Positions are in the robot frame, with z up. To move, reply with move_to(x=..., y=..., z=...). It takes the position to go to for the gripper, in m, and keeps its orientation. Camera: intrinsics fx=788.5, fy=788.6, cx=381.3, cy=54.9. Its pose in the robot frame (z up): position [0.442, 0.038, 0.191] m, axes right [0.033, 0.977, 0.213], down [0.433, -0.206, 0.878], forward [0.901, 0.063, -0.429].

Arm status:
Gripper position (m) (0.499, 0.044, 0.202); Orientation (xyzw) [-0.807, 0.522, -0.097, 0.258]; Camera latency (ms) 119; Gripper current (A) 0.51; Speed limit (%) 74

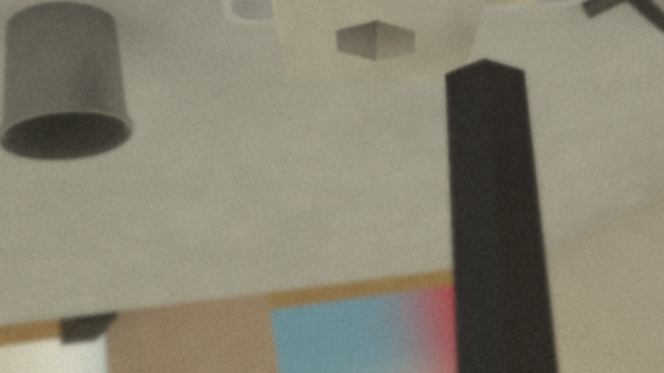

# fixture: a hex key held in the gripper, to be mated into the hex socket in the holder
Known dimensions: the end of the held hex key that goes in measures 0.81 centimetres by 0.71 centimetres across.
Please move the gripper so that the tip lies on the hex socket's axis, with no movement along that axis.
move_to(x=0.498, y=0.034, z=0.200)
